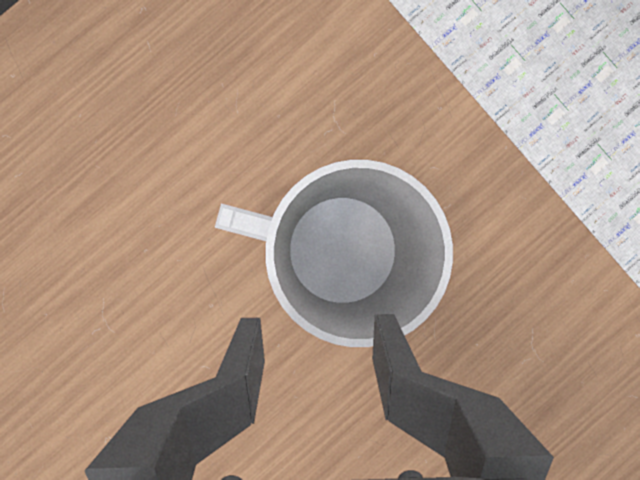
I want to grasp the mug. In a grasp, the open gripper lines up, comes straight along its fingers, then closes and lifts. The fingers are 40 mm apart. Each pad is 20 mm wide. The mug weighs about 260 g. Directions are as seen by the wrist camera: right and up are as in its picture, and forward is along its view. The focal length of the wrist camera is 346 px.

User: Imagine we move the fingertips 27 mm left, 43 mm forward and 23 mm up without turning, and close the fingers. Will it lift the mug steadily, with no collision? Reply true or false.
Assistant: true
